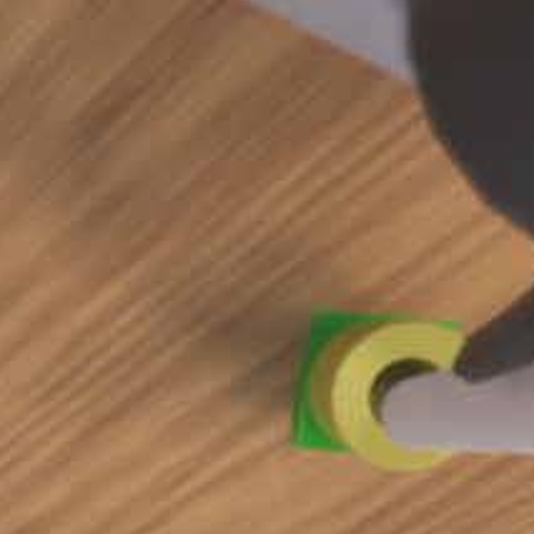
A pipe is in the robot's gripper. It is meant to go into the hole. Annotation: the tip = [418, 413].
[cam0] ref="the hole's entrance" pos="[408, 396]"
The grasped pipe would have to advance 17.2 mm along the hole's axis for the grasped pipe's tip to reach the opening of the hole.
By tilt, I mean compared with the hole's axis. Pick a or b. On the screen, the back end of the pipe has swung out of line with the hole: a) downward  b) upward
b
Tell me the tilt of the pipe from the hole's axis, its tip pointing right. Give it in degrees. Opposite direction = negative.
1.6
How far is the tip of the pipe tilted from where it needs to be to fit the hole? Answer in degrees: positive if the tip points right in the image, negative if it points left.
+1.6°
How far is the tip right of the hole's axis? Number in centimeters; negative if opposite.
-0.16
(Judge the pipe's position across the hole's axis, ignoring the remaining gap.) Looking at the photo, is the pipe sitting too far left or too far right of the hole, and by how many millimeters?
Too far left, 1.6 mm
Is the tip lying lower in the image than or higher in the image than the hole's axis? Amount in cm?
lower, 0.18 cm
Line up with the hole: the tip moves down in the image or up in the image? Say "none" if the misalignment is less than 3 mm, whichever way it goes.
none
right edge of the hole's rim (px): [448, 396]
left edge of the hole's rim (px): [368, 395]
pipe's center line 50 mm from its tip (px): [499, 404]
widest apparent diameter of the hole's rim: 82 px
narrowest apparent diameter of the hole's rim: 75 px
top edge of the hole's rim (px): [411, 357]
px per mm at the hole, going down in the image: 5.8
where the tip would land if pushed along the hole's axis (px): [397, 406]
